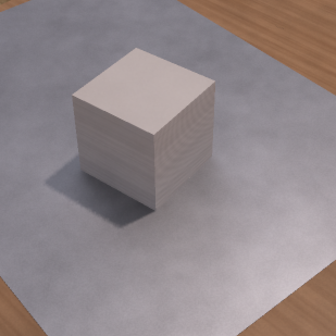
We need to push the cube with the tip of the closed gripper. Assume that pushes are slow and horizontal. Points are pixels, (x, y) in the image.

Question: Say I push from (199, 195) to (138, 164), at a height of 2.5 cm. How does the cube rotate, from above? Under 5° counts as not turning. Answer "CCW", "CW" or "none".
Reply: CW
